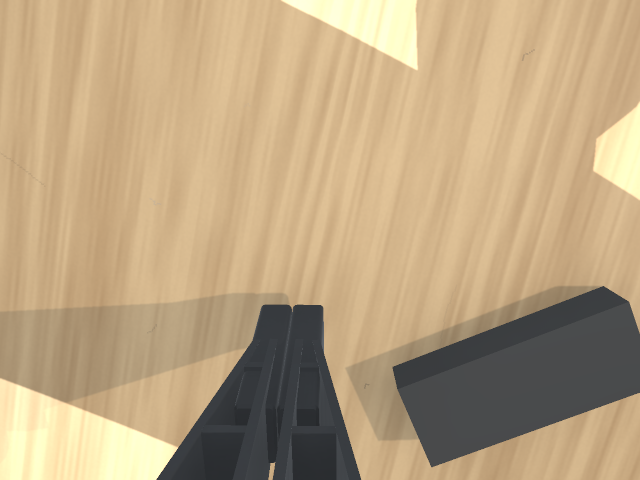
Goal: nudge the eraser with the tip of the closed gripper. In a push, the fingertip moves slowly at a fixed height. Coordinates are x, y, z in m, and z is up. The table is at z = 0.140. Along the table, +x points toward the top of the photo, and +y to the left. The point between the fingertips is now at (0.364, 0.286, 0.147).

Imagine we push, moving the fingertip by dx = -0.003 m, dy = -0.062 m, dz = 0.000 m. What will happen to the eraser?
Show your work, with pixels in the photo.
The push goes from (293, 327) to (563, 342).
In the photo, it goes mostly right.
The center of mass is at (518, 376).
The push's line passes above the center of mass.
Pushing right, above the center of mass, turns it clockwise.
Answer: It slides, and turns clockwise by about 10° (seen from above).

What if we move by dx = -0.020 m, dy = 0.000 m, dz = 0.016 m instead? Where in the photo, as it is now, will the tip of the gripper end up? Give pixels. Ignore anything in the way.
(288, 444)
